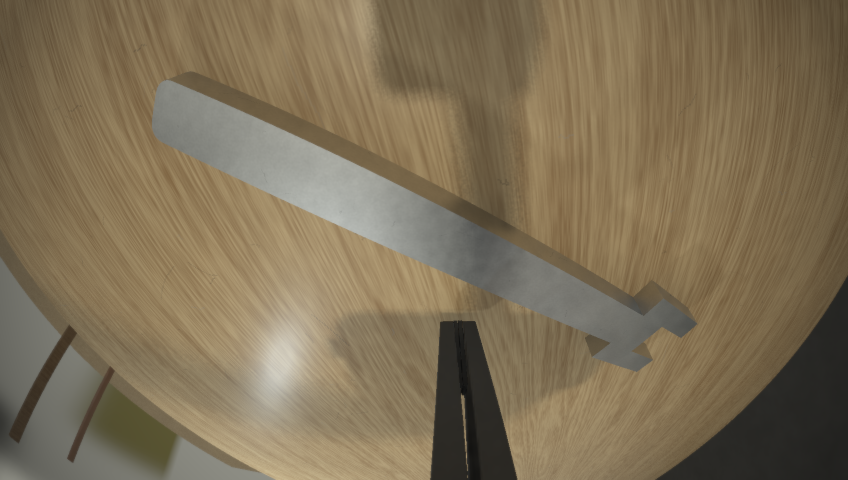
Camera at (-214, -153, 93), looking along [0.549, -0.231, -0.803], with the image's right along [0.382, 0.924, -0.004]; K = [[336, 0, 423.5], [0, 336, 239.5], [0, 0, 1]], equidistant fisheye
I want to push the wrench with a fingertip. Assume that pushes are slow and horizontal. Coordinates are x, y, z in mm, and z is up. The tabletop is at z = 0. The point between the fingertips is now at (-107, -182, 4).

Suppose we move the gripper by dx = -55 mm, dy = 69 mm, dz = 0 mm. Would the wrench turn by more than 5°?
Yes.

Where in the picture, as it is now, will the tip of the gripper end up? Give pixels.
(607, 154)

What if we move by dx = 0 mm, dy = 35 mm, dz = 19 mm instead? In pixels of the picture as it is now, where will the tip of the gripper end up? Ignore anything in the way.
(548, 340)
